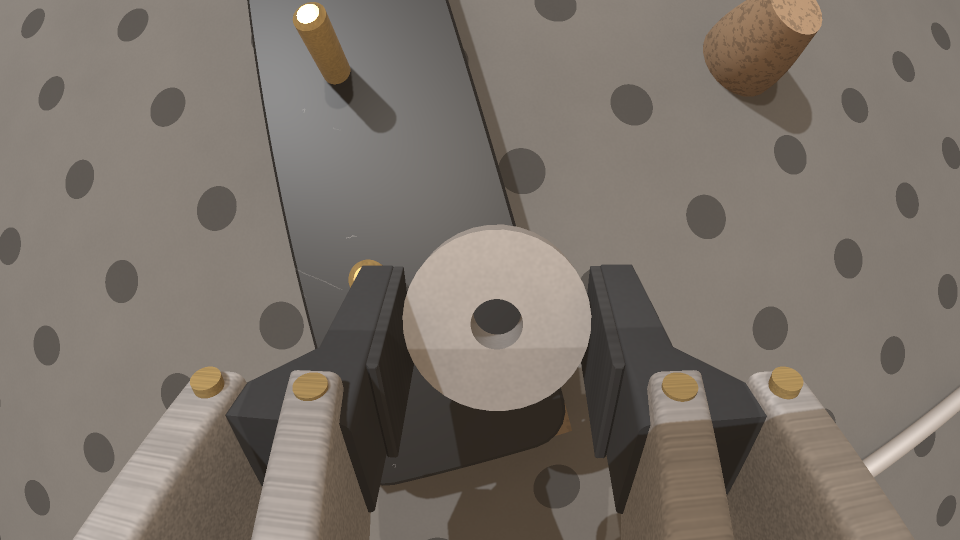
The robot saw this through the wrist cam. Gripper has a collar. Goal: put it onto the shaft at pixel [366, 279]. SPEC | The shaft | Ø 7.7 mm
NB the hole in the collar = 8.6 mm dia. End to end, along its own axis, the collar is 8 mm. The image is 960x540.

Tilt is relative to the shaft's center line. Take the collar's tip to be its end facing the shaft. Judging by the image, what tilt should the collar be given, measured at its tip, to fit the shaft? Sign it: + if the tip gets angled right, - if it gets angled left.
-4°

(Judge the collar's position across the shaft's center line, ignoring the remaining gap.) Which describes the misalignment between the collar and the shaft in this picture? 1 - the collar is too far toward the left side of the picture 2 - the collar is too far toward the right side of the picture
2

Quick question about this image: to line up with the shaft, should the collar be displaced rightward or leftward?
It should be displaced leftward.

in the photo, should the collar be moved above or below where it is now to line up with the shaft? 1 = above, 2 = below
1

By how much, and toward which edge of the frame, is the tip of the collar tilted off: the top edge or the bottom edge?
15° toward the top edge

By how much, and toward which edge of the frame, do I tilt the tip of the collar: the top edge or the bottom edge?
15° toward the bottom edge

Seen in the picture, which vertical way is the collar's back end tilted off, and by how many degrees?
Down, 15°
